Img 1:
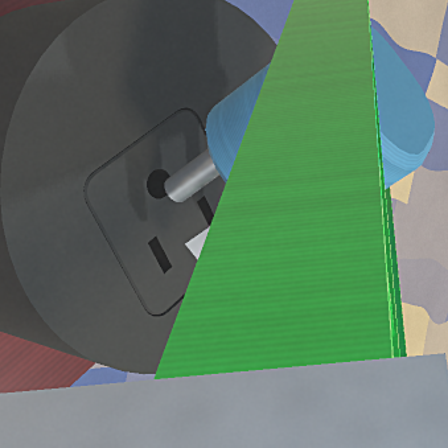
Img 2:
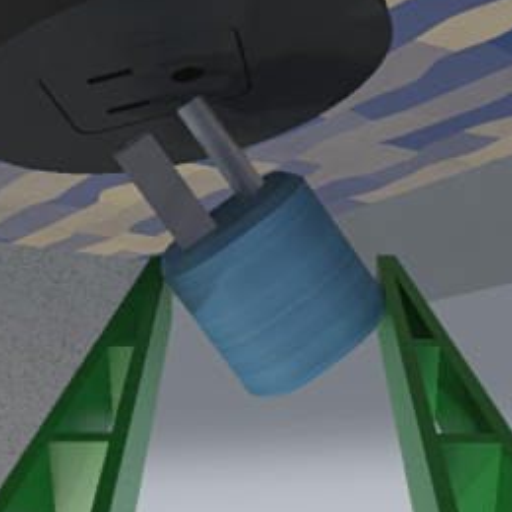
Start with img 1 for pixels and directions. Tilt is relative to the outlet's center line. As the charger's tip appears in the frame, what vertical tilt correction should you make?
Tip tilted up
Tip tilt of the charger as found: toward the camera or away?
As found, the tip is tilted 6.3° toward the camera.
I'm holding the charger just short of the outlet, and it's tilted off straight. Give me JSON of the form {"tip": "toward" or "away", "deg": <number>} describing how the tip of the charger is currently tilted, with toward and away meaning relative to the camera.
{"tip": "toward", "deg": 6.3}
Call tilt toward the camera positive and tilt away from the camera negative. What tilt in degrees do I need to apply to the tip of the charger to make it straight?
-6.3°
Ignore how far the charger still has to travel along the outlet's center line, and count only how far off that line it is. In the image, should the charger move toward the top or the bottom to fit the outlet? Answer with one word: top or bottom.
top
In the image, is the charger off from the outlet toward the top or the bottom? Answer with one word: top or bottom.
bottom
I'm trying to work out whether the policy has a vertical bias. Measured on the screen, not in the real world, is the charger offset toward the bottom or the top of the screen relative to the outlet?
Bottom
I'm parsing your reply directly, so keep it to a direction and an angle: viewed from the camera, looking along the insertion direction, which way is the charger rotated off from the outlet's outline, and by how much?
clockwise 4.3°
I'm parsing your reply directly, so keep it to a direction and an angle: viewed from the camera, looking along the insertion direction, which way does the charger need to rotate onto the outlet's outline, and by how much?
counterclockwise 4.3°
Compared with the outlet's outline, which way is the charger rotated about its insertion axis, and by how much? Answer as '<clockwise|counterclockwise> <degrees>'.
clockwise 4.3
